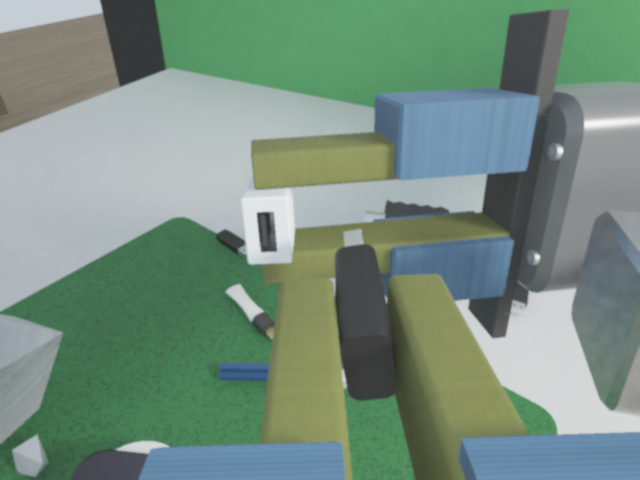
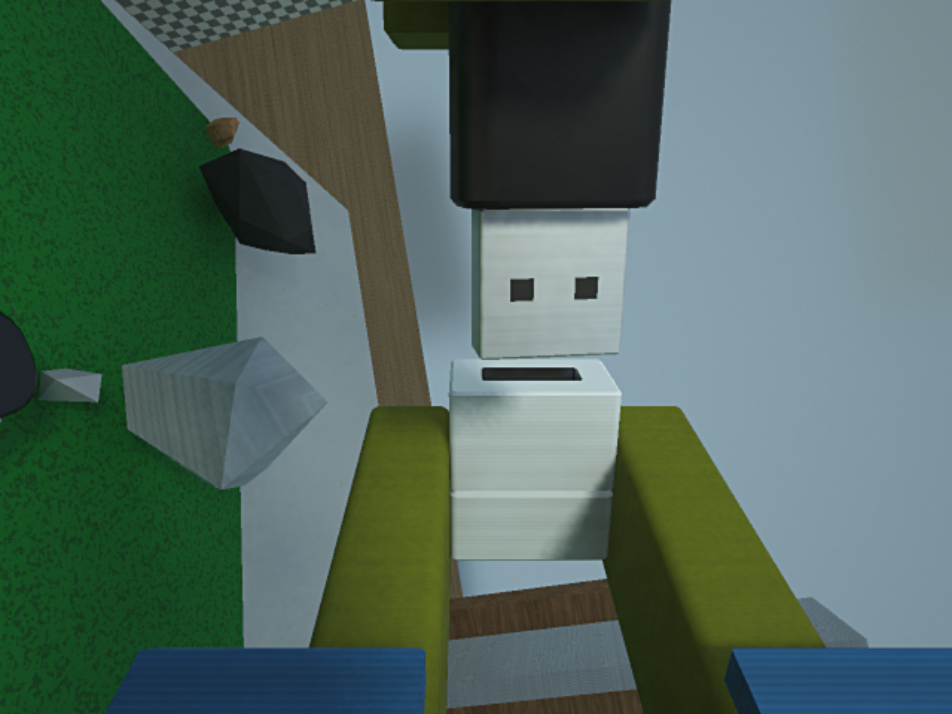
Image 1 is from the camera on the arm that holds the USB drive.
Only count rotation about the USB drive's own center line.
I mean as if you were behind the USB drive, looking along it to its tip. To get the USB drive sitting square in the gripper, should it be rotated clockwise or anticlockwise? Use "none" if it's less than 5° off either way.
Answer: Clockwise
